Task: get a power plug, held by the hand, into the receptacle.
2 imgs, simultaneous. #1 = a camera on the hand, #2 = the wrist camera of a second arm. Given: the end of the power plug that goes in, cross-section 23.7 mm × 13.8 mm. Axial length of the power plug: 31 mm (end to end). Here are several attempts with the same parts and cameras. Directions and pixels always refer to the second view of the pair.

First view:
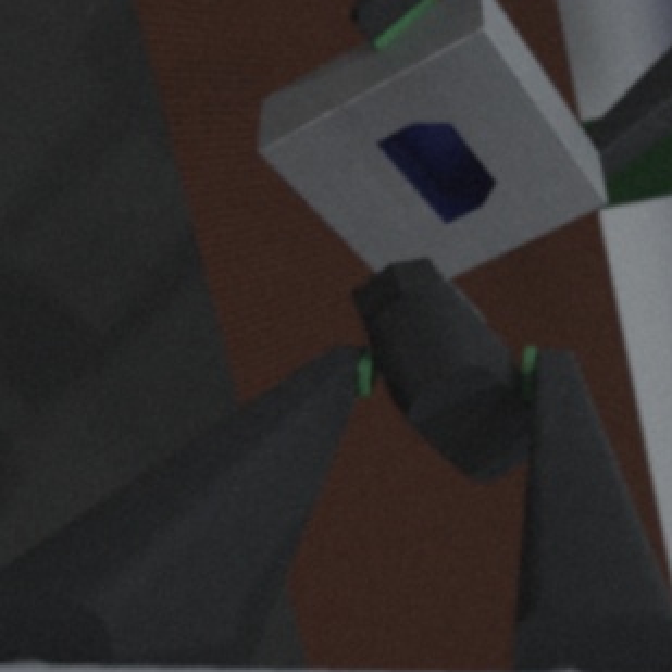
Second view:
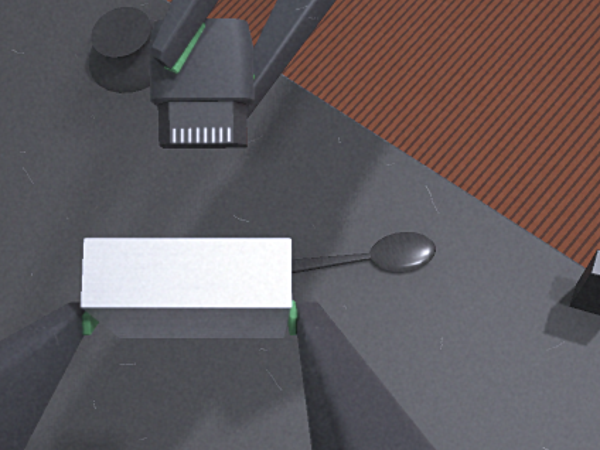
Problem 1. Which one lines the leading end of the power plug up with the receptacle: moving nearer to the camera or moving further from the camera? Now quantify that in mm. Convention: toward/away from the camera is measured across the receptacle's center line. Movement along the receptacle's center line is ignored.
5 mm nearer
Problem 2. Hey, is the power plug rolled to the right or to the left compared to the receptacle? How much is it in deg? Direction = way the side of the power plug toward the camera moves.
0.1 degrees right
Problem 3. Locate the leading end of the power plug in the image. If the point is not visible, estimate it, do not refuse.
(203, 146)
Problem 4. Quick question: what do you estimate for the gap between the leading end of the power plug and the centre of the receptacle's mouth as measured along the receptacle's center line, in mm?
33

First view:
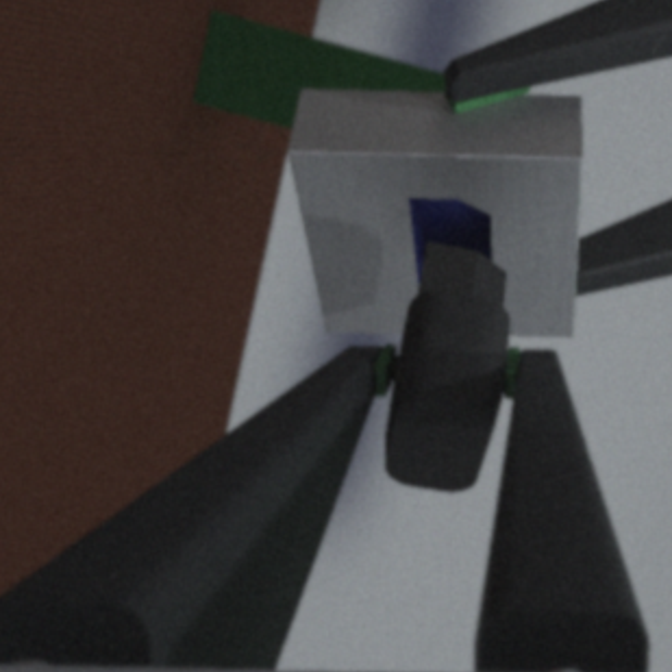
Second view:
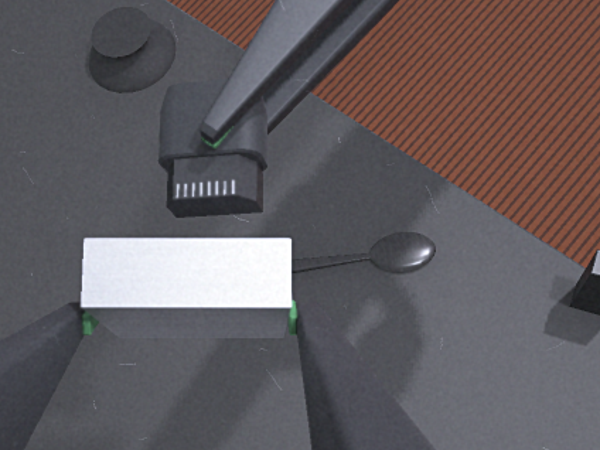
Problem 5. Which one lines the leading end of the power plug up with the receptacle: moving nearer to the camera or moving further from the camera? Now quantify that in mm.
2 mm further
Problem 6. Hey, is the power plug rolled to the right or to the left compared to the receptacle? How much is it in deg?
12.0 degrees left
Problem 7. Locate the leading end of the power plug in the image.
(212, 206)
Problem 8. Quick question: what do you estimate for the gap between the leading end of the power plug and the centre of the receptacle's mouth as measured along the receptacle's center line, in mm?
14

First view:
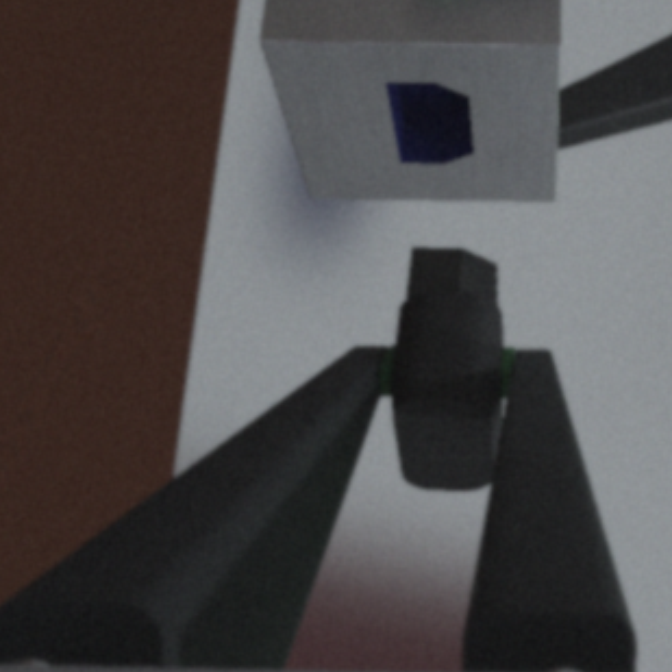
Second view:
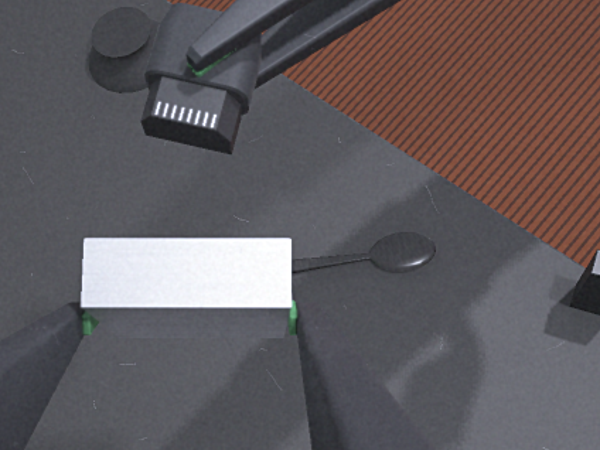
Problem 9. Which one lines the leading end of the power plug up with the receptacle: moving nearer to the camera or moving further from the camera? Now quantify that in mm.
5 mm further
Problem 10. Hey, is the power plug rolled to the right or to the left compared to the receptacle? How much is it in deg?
0.0 degrees
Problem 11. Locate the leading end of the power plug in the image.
(185, 134)
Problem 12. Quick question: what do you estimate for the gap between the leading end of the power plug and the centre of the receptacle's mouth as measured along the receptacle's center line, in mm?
32

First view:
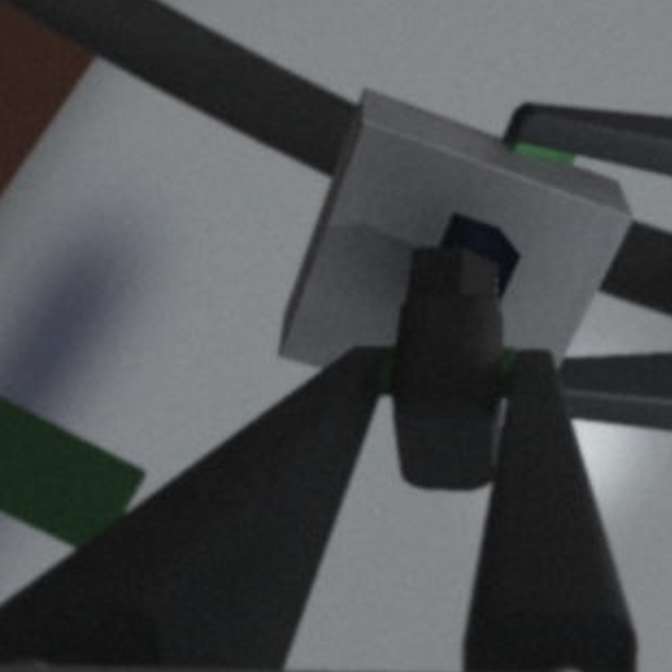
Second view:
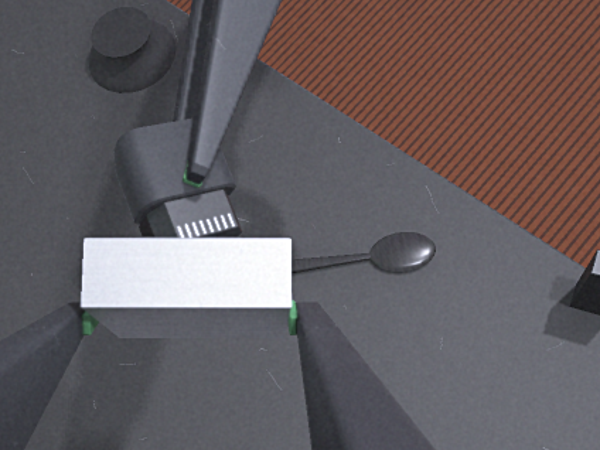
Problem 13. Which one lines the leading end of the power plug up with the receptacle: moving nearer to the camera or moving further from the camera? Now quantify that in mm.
2 mm nearer
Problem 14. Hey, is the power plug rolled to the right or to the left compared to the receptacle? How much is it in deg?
22.9 degrees right
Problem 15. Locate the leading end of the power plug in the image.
(201, 244)
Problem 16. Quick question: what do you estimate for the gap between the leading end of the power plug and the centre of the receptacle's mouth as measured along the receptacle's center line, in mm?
5
